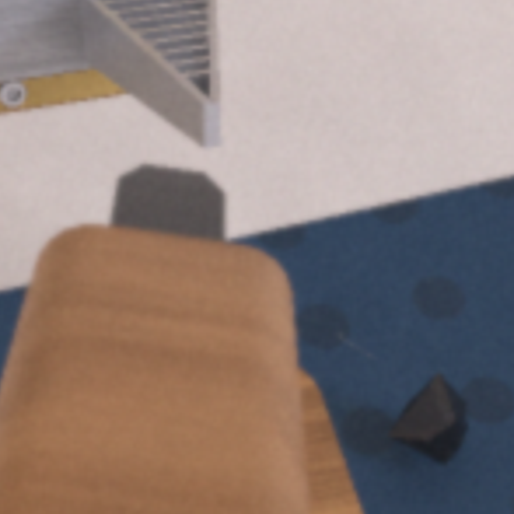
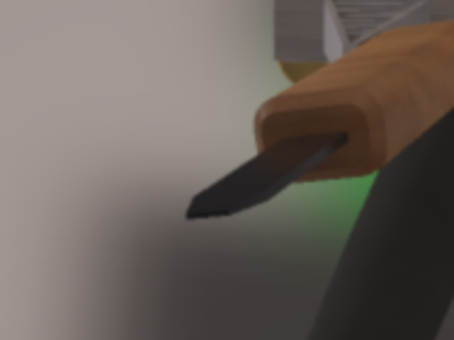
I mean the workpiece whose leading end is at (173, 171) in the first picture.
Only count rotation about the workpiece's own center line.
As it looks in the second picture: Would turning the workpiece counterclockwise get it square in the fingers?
No
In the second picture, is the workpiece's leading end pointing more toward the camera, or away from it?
Toward
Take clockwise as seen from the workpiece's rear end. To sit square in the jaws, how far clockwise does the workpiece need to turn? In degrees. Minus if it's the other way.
-9
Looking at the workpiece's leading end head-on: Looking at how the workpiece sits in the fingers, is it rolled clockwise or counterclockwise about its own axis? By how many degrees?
9° counterclockwise
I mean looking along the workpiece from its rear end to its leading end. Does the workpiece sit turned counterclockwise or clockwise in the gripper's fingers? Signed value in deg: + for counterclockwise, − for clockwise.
-9
